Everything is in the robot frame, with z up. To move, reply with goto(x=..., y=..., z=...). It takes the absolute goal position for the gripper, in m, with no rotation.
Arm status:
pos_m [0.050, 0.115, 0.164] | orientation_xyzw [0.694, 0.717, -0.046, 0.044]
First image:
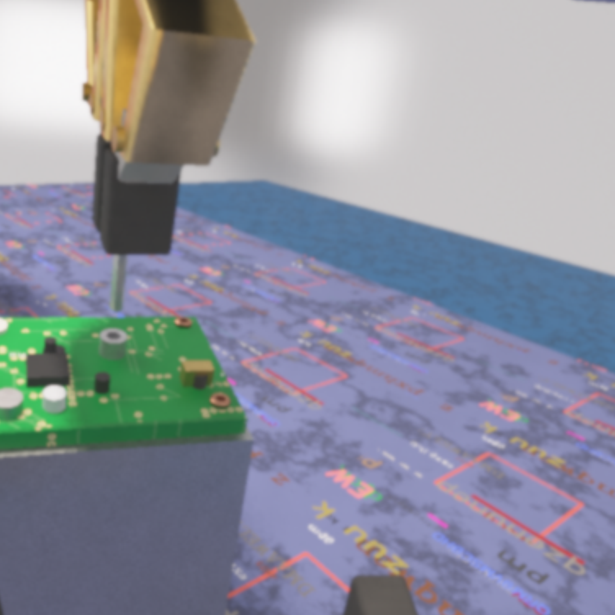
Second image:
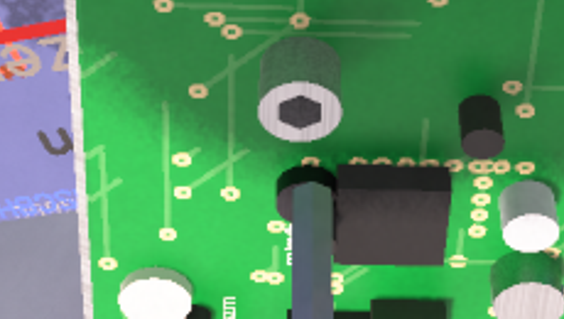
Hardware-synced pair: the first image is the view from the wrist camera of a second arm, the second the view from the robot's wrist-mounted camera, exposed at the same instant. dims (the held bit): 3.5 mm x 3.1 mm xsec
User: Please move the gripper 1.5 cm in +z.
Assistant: goto(x=0.050, y=0.115, z=0.179)
